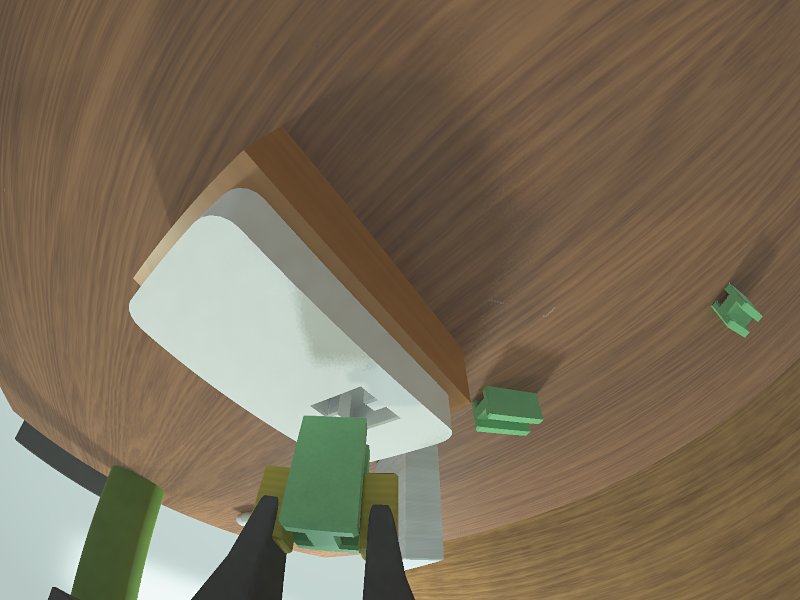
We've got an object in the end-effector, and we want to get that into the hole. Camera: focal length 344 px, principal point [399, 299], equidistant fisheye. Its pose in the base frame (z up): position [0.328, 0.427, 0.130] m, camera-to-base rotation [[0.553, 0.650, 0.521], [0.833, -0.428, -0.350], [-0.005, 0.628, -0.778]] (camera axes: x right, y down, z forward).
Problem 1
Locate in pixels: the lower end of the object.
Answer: [338, 433]
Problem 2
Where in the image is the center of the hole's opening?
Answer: [355, 412]
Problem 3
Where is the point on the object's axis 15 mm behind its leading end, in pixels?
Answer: [330, 487]
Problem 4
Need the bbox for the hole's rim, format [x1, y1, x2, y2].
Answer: [315, 390, 394, 431]
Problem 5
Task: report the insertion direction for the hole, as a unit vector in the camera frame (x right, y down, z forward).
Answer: [0.01, -0.63, 0.78]
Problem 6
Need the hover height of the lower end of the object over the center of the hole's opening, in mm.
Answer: 9.2
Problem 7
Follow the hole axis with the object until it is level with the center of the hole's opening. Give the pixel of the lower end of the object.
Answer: [342, 402]
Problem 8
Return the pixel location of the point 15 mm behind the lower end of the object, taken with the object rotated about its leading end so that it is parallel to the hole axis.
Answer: [331, 491]
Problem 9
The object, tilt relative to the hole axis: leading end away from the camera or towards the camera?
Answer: away
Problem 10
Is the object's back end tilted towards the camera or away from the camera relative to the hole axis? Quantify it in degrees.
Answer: 8° towards
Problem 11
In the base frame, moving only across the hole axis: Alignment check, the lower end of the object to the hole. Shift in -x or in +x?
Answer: +x
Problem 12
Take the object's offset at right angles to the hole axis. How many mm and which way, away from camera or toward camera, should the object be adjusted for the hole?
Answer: 4.4 mm away from the camera.
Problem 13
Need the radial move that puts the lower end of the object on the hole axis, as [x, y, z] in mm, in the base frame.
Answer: [5.7, -0.4, 0.0]
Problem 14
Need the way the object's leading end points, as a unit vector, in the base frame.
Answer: [0.12, -0.08, -0.99]
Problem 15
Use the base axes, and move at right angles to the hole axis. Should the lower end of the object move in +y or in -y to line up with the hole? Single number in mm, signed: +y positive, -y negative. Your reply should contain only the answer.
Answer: -0.4
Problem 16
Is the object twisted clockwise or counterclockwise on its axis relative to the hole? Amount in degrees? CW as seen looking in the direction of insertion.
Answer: 34° clockwise
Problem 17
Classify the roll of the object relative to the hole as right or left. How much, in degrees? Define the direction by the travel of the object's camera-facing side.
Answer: 34° right
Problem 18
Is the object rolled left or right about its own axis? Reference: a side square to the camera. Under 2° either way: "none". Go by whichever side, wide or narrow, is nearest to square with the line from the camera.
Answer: left
